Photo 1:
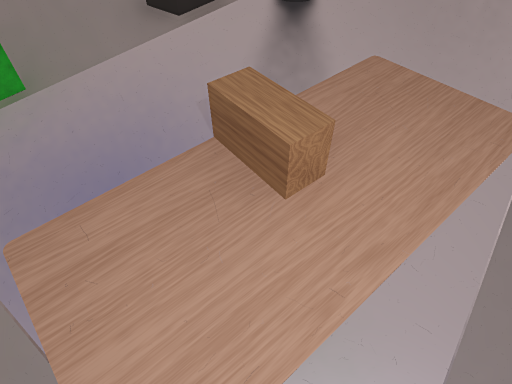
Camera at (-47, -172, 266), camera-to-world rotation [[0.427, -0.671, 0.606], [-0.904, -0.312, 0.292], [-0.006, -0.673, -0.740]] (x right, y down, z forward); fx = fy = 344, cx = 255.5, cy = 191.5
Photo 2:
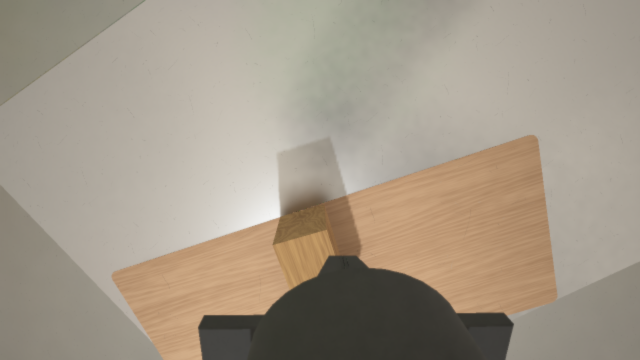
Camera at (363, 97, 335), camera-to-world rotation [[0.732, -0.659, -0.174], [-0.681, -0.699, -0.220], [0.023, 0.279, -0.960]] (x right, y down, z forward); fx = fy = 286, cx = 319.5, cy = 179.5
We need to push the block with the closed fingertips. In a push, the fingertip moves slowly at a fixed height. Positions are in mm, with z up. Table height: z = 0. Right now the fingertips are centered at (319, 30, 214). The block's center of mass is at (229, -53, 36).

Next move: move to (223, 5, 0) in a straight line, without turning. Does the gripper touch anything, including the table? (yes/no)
yes
